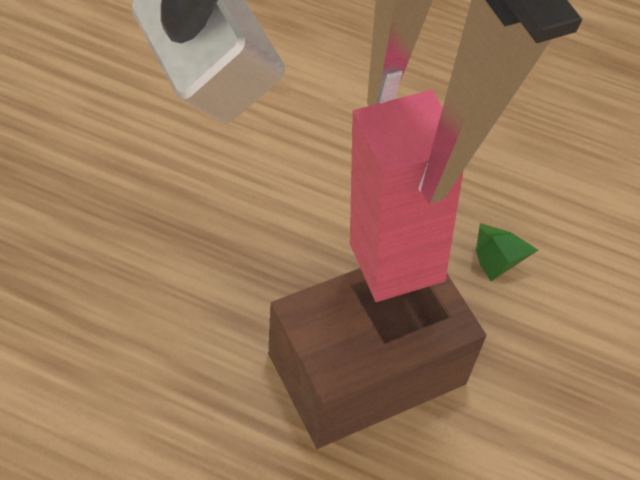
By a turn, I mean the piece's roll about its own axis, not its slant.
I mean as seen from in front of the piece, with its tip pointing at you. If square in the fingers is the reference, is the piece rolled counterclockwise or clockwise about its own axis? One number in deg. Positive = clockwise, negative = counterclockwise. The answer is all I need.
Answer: -7
